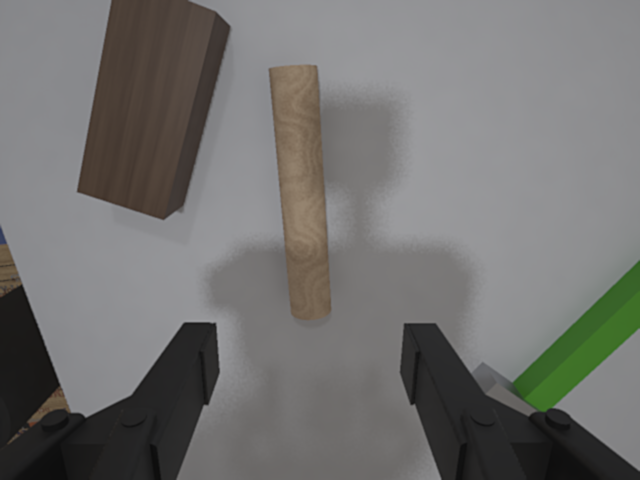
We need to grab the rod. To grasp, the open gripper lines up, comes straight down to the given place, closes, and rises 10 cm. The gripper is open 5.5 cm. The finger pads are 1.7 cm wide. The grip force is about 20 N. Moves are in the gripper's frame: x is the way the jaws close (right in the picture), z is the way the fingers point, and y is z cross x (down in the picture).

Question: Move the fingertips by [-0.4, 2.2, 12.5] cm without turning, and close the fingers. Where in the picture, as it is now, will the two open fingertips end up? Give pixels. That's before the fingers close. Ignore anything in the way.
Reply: [258, 265] and [349, 266]

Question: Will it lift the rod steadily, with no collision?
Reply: Yes

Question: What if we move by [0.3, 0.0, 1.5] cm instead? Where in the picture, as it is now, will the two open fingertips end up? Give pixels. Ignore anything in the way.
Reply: [236, 323] and [400, 323]

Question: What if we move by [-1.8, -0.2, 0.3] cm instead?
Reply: [159, 337] and [341, 337]

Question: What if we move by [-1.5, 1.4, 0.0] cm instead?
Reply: [171, 386] and [349, 386]

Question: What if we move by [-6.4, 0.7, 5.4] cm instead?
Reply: [97, 291] and [226, 291]
